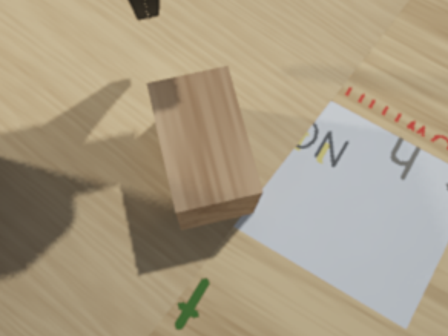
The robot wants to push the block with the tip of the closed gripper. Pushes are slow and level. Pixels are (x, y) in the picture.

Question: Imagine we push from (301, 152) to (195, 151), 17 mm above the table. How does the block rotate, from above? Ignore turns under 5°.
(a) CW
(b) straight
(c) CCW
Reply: b
